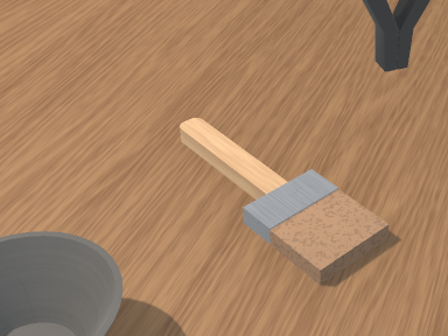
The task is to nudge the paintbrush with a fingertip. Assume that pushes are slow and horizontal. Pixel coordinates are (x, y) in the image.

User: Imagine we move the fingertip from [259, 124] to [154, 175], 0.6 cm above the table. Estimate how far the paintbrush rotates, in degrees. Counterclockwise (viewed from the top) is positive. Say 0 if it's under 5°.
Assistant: 33
